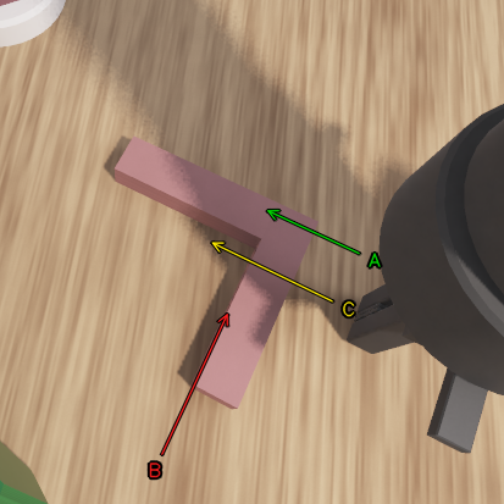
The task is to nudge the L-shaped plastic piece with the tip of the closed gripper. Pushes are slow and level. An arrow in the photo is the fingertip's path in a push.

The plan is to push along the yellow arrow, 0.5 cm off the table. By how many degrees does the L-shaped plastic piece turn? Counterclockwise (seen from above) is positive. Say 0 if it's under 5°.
0
